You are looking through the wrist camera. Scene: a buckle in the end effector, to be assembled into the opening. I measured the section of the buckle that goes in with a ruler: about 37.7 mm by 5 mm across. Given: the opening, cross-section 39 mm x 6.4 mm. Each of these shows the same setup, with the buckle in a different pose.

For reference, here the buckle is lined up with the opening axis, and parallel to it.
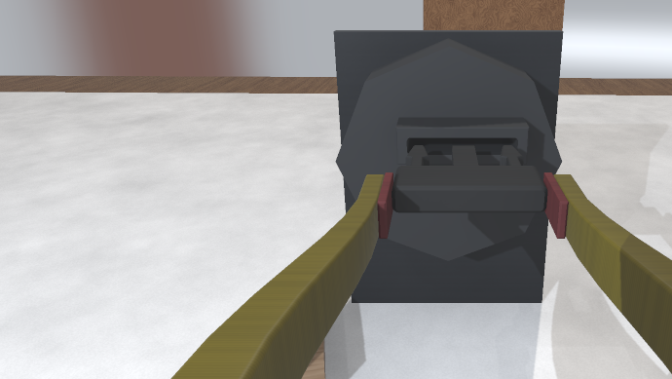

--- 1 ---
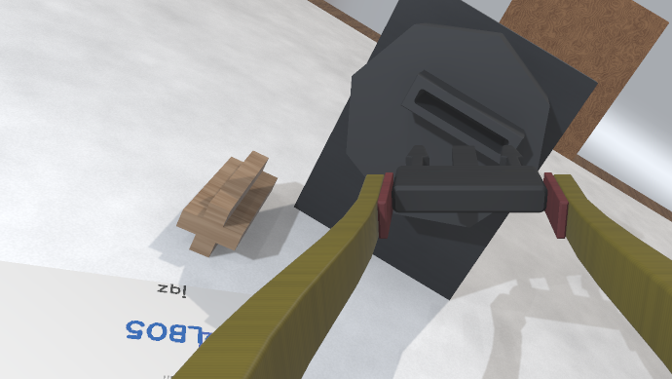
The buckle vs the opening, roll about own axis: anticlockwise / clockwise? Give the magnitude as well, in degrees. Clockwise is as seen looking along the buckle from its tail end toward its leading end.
29 deg anticlockwise
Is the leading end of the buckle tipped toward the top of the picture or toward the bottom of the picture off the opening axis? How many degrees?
3 deg up
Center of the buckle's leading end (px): (463, 152)
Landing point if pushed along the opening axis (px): (469, 137)

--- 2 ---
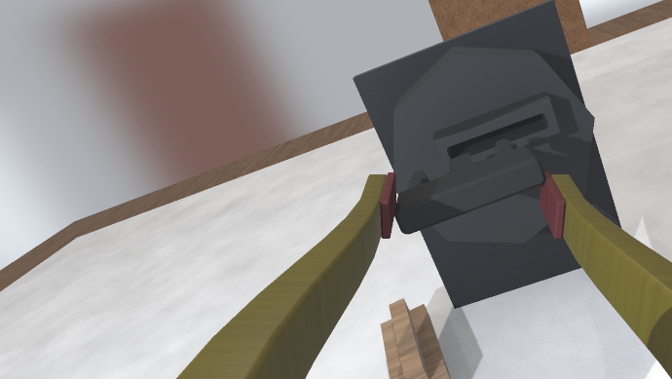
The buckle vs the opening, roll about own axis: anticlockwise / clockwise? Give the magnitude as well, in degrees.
0 deg
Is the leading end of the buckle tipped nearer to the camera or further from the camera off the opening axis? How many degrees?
6 deg further
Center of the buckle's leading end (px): (461, 162)
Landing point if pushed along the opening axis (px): (458, 144)

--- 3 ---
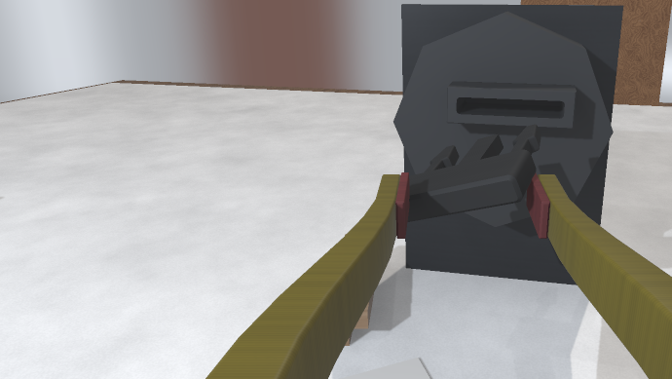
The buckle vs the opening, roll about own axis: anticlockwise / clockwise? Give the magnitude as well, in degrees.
22 deg anticlockwise
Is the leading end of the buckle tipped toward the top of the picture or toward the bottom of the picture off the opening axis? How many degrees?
10 deg up
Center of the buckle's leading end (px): (491, 142)
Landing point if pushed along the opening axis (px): (496, 127)

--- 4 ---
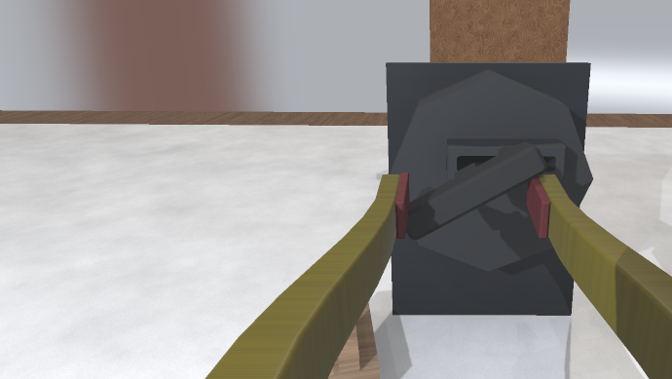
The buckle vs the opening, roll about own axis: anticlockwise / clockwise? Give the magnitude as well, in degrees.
29 deg anticlockwise
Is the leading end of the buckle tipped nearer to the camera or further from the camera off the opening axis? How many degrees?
9 deg further
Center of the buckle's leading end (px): (467, 174)
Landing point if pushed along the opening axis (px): (464, 154)

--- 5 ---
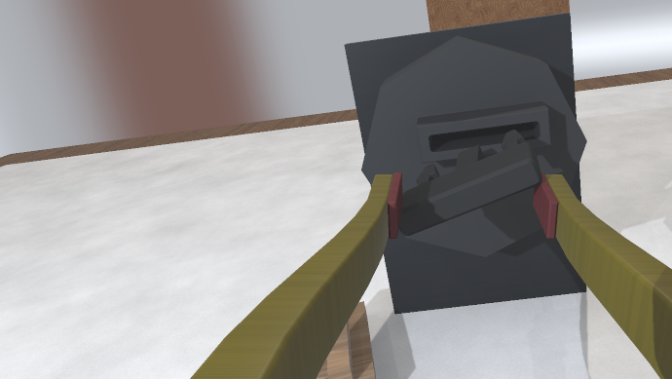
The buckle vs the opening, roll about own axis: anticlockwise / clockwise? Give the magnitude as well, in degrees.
18 deg anticlockwise
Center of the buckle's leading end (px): (471, 154)
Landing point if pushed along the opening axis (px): (470, 149)

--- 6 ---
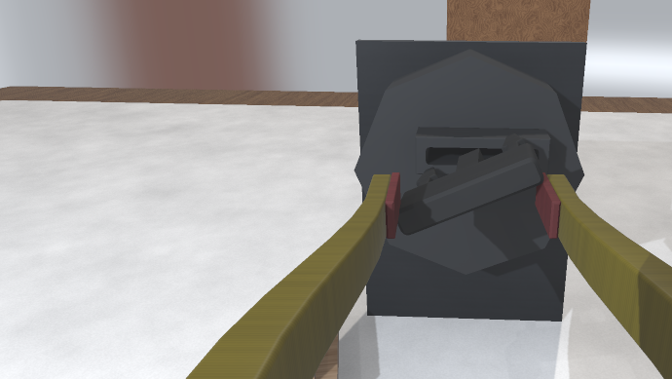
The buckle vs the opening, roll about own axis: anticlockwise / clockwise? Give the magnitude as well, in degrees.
25 deg anticlockwise
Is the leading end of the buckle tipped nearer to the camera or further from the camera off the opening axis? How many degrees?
2 deg further
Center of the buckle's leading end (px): (472, 158)
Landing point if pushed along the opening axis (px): (471, 156)

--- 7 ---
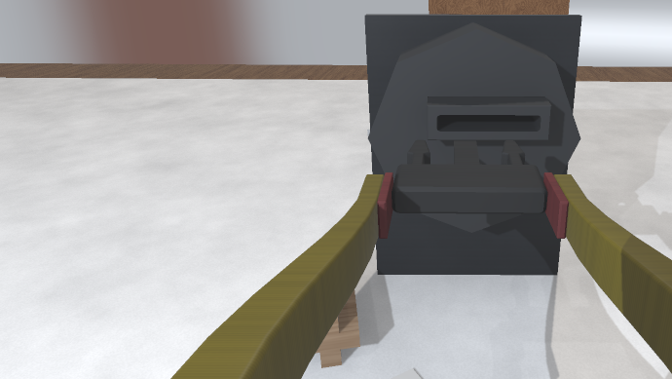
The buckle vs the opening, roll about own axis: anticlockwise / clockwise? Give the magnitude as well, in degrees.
0 deg
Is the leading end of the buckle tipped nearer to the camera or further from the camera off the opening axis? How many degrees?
2 deg nearer
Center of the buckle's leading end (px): (464, 147)
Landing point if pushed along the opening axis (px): (462, 128)
